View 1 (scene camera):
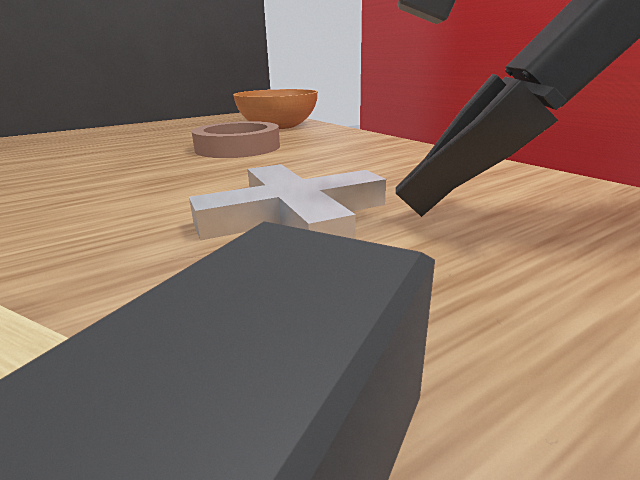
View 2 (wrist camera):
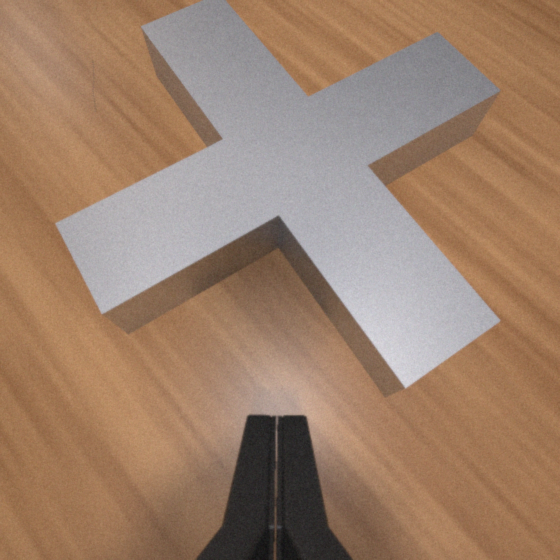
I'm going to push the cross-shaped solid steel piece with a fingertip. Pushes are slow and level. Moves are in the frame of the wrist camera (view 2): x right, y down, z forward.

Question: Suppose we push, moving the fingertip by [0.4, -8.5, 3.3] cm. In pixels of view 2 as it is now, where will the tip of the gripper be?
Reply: [290, 131]

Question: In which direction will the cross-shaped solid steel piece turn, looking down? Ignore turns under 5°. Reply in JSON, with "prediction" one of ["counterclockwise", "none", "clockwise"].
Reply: {"prediction": "none"}

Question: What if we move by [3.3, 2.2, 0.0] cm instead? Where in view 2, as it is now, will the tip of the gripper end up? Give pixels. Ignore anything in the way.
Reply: [424, 556]

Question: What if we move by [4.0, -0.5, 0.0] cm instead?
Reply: [454, 435]
